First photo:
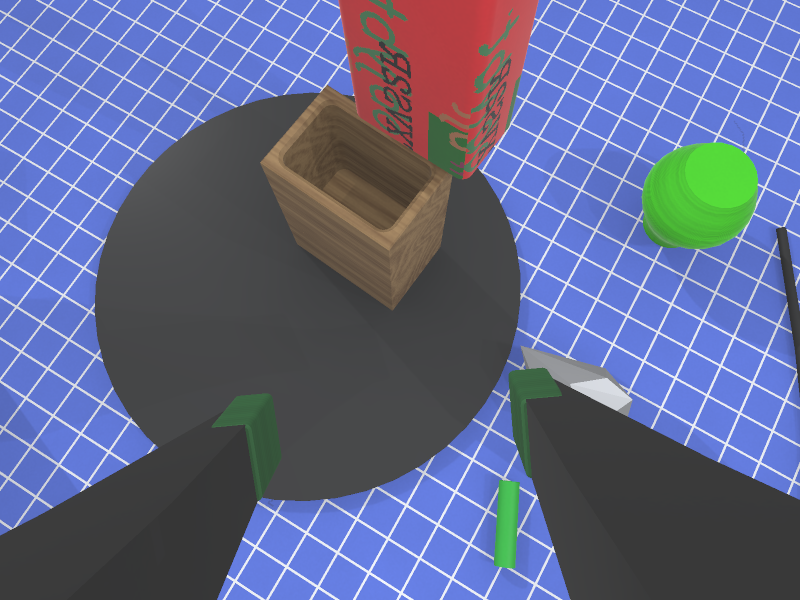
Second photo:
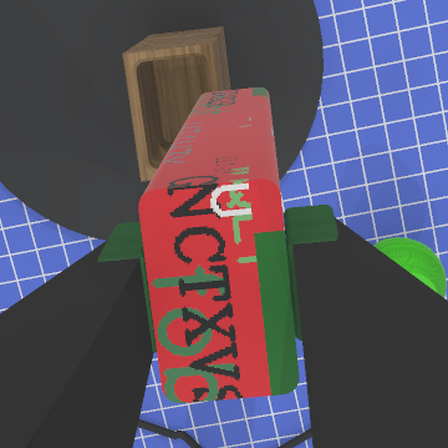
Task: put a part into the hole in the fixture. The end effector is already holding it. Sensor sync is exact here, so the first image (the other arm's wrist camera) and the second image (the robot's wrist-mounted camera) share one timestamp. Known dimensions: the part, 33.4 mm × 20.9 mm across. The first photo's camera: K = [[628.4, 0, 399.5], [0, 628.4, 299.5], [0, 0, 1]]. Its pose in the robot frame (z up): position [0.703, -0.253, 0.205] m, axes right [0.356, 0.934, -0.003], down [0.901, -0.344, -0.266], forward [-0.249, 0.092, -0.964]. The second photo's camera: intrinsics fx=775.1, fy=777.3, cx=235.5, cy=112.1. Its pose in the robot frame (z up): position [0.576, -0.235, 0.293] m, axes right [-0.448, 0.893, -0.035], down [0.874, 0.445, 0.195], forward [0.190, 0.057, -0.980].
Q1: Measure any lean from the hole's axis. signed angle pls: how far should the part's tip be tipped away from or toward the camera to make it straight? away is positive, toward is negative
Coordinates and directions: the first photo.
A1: +2°

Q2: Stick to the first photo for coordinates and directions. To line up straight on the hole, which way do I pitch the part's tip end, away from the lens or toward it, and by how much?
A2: Away from the lens, 2°

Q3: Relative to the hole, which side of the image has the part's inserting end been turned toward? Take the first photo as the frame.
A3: Right

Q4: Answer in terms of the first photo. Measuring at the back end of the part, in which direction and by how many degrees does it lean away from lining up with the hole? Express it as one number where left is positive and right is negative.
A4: +2°

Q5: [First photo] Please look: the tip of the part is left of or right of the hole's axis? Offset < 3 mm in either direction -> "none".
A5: Right

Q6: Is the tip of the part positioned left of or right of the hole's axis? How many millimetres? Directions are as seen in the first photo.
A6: Right, 19.1 mm

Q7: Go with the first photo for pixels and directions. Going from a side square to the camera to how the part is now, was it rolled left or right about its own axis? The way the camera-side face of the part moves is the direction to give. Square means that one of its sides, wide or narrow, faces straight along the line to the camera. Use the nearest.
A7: Left

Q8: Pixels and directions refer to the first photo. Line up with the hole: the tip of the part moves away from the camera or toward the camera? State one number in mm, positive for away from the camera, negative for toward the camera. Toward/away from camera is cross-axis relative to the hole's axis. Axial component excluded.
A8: -8.5
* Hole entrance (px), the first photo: [356, 163]
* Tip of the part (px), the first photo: [432, 116]
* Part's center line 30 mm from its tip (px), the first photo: [435, 28]
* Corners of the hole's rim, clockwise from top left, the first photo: [329, 98], [436, 168], [386, 232], [277, 159]
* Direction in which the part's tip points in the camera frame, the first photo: [0.03, 0.30, 0.95]
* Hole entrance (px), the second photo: [176, 114]
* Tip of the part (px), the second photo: [238, 145]
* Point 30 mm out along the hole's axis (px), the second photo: [163, 136]
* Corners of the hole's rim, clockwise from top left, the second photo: [134, 63], [204, 55], [217, 164], [149, 171]
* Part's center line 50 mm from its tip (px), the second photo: [233, 186]
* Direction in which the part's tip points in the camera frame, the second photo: [0.03, -0.15, 0.99]
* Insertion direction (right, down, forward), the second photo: [0.04, -0.20, 0.98]
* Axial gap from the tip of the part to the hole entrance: 7.2 mm
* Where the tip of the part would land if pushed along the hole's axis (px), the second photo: [239, 139]
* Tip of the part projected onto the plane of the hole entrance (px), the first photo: [431, 131]

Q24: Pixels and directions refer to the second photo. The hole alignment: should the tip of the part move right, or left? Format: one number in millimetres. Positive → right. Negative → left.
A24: -19.3

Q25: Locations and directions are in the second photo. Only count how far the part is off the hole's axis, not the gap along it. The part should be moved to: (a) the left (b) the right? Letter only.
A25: a

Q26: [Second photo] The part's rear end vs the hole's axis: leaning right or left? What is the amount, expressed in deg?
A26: 0 degrees

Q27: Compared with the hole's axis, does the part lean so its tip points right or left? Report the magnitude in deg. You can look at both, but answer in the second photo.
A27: 0 degrees
